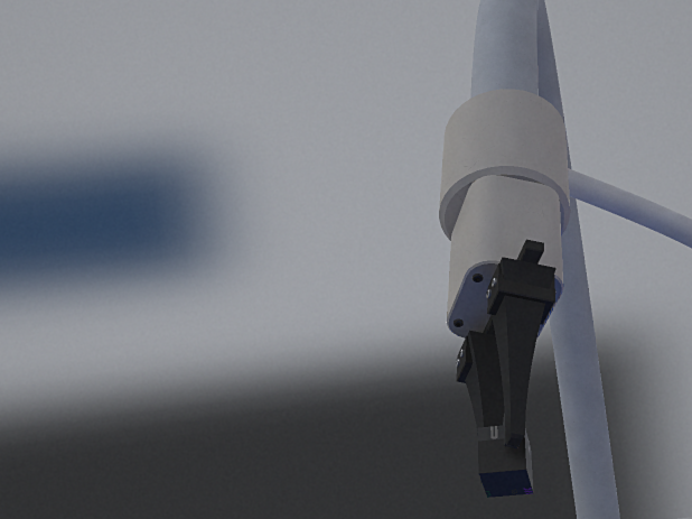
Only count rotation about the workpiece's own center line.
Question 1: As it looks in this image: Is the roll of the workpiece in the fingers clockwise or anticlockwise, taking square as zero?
Anticlockwise
